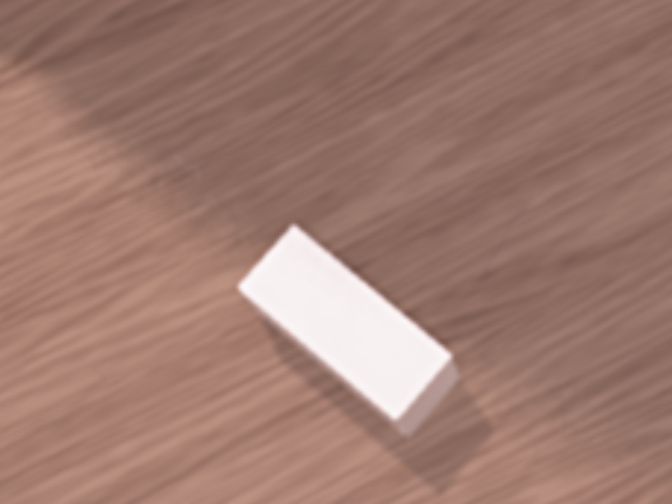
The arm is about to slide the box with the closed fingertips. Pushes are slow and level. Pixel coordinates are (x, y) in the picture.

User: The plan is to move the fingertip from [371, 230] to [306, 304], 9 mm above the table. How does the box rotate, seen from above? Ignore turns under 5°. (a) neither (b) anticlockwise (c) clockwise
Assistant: b
